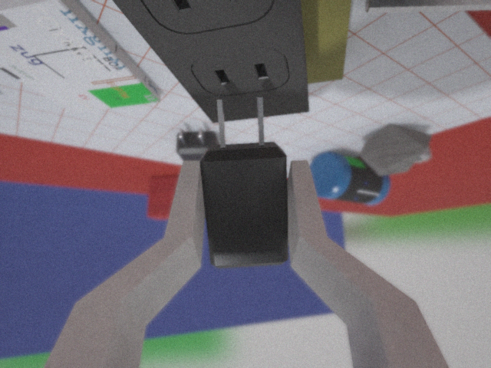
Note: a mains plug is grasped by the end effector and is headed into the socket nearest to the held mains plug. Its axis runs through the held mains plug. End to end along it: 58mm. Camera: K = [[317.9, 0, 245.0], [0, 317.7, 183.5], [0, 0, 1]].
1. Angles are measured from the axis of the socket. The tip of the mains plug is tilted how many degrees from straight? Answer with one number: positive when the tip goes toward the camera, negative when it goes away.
+31°
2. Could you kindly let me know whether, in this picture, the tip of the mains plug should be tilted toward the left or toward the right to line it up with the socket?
The tip should be tilted toward the right.
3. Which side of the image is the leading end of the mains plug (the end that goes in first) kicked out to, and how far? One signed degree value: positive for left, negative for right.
3°
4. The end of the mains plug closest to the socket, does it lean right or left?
It leans left.
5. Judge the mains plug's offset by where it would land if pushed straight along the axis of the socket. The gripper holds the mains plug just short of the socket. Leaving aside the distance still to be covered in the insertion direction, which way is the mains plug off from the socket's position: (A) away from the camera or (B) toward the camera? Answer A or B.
A
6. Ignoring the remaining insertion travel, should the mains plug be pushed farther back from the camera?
No.
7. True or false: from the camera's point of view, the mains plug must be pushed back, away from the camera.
False
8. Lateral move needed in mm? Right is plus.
0.6 mm
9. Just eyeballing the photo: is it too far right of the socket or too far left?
It's too far left.
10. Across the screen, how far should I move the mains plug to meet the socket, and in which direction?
0.6 mm to the right
